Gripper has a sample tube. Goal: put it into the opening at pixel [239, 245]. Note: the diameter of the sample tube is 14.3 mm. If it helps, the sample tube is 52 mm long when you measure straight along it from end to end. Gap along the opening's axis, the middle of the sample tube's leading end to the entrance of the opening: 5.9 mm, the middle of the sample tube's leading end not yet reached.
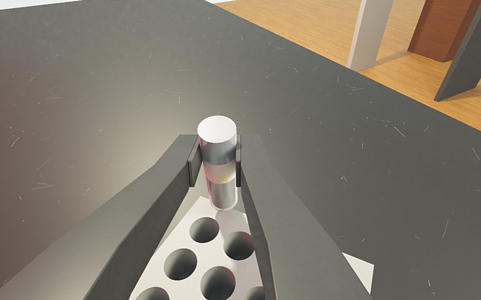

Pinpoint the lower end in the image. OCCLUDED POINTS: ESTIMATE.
(223, 200)
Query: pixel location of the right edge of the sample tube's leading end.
(235, 198)
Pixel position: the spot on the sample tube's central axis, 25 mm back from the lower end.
(220, 171)
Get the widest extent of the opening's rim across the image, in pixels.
32 px
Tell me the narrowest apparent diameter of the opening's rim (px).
29 px
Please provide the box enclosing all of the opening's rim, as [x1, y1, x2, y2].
[223, 231, 255, 260]
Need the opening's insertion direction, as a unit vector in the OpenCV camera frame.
[0.03, 0.77, 0.64]
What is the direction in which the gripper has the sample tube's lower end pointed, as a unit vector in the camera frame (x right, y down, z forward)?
[0.00, 0.66, 0.76]
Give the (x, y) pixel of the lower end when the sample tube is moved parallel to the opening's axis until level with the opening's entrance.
(224, 207)
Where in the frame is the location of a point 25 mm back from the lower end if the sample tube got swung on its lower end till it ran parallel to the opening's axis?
(219, 164)
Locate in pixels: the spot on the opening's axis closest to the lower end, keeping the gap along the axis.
(238, 238)
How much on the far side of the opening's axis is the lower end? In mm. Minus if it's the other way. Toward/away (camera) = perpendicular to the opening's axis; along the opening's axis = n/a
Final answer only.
23.0
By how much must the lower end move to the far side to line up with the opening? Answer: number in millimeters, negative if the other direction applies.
-23.0
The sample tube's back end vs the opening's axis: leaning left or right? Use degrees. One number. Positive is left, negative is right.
-1
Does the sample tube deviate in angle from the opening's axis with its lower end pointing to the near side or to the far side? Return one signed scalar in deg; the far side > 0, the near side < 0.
9
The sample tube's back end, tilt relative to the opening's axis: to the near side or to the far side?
Near side
